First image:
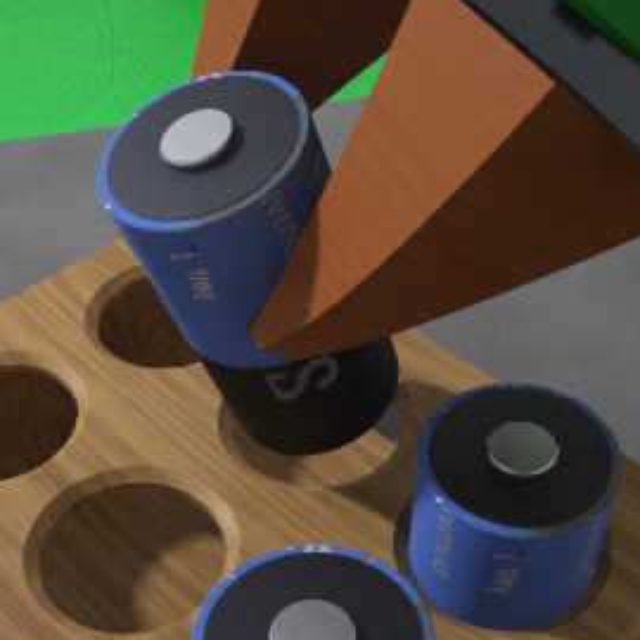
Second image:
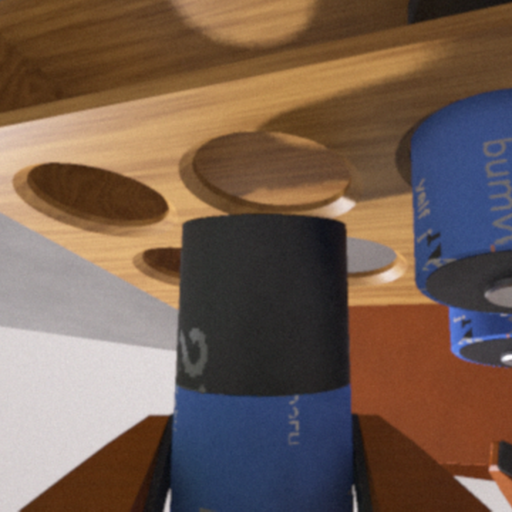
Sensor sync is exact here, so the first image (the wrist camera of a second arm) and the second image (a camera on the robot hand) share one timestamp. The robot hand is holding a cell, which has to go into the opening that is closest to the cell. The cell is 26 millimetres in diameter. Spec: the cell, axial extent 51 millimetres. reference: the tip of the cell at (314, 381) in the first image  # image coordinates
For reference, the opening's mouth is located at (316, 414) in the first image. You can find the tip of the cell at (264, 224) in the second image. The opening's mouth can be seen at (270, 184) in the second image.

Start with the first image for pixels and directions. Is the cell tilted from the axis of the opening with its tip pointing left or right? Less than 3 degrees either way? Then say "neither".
Right
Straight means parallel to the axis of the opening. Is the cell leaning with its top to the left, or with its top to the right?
Top to the left
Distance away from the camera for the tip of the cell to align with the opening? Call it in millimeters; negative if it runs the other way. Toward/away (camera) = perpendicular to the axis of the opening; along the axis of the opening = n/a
0
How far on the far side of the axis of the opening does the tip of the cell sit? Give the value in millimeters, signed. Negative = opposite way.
0
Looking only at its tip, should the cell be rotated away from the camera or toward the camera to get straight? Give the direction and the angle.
Toward the camera, 12°
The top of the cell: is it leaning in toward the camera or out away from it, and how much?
In toward the camera, 12 degrees
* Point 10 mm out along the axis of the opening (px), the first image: (315, 368)
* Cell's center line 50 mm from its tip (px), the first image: (200, 143)
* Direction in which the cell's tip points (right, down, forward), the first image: [0.28, 0.65, 0.71]
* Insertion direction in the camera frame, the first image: [0.04, 0.81, 0.58]
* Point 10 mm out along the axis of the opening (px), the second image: (263, 239)
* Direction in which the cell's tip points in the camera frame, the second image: [0.00, -0.97, 0.23]
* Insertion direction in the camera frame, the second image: [0.09, -0.86, 0.51]
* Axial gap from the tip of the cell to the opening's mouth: 7 mm
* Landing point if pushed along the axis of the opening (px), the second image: (270, 184)
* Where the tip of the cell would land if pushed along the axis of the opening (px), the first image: (315, 414)
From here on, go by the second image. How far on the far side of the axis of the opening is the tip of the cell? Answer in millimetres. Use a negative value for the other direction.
0
